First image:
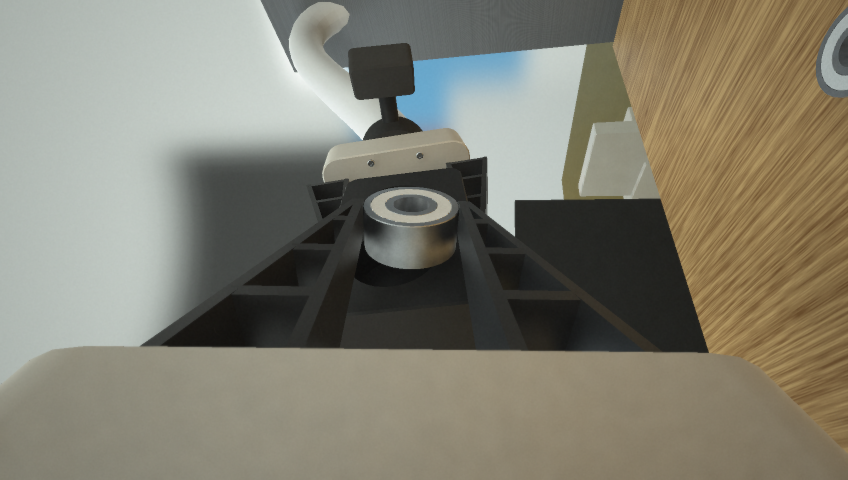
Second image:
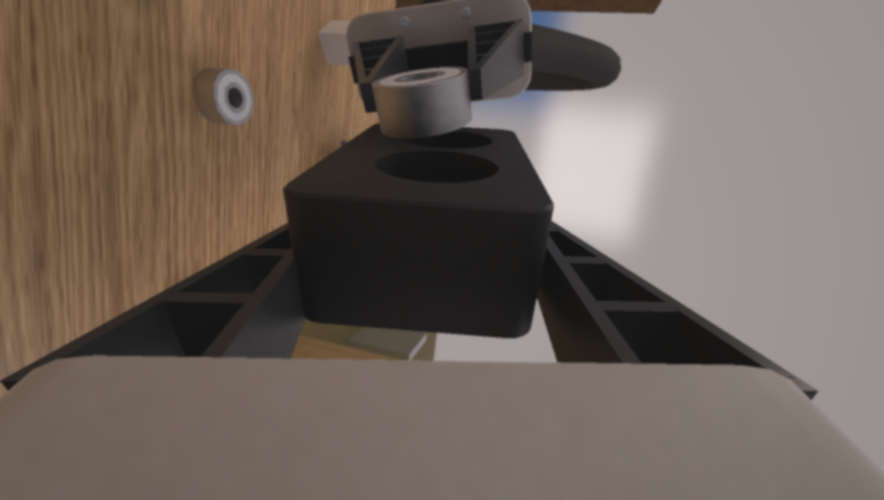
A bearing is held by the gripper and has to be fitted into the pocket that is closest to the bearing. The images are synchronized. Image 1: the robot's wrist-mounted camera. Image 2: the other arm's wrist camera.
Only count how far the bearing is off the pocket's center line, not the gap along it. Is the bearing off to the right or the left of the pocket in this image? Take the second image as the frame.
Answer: The left
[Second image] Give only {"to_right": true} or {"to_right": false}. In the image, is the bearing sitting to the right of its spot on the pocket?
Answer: {"to_right": false}
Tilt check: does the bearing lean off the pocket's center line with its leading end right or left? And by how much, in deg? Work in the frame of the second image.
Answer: Right, 10 degrees
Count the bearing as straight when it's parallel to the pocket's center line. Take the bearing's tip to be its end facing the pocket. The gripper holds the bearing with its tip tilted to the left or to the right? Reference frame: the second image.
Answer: The tip is tilted to the right.
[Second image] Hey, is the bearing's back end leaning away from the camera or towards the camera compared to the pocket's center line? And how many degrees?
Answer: Towards, 6 degrees
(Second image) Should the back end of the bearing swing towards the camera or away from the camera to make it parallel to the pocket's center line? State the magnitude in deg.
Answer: Away, 6 degrees
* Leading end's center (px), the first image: (410, 243)
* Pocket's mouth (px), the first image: (392, 255)
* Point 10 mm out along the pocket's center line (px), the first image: (388, 235)
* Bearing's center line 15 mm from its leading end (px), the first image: (411, 209)
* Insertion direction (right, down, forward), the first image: [0.12, 0.80, 0.59]
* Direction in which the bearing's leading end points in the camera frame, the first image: [-0.04, 0.87, 0.50]
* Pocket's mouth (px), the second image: (446, 138)
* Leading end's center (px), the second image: (426, 123)
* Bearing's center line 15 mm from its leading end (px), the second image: (420, 82)
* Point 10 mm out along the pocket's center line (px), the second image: (447, 111)
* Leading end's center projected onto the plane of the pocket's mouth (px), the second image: (426, 136)
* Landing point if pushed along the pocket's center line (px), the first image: (412, 253)
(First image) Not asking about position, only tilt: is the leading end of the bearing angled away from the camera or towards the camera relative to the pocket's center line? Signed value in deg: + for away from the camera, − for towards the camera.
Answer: -5
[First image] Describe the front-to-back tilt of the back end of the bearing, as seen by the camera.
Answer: Leaning away from the camera
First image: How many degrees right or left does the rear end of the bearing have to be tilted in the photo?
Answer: 10° left.
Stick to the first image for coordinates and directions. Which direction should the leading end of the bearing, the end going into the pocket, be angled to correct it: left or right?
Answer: right
